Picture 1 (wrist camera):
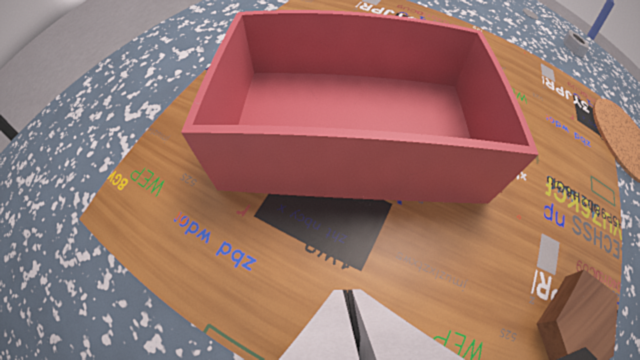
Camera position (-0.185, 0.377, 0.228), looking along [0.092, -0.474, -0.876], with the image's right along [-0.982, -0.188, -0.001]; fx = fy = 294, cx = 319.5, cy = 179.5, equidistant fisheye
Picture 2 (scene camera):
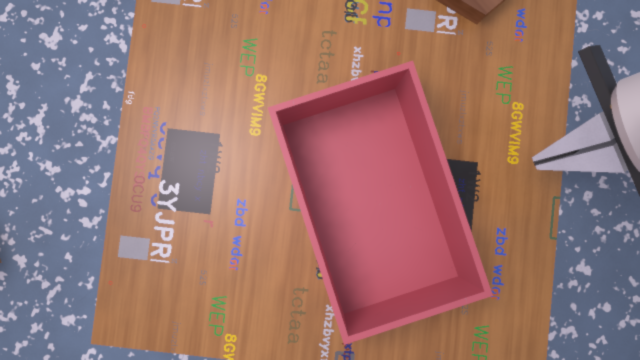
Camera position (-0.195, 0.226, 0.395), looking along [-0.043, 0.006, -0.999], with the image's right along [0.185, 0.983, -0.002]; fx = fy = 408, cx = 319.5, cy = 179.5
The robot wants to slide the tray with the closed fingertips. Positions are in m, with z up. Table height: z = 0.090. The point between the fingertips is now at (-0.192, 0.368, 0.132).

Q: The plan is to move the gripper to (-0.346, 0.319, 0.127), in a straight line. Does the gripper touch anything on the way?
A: No

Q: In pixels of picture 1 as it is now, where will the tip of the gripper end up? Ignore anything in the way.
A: (620, 226)

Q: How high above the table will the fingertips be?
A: 0.037 m
